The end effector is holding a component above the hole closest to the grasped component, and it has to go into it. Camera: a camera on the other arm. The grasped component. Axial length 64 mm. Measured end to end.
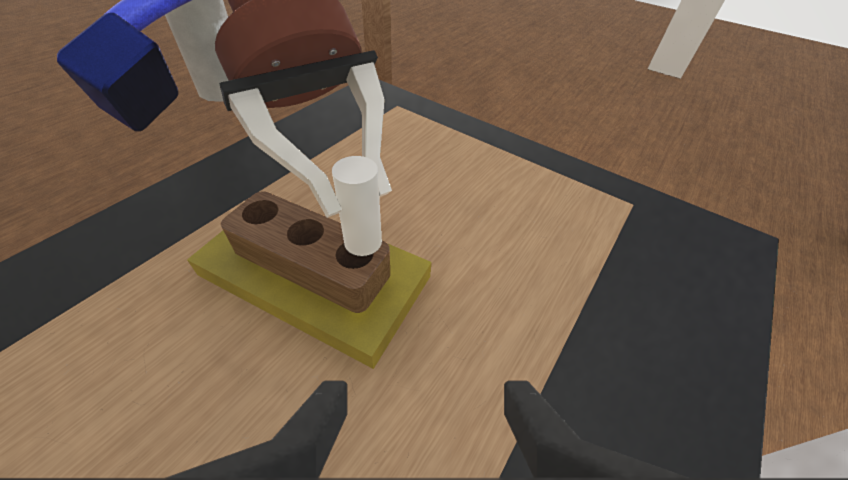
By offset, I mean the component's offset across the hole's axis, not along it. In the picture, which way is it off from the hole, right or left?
right

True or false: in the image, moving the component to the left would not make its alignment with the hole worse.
True
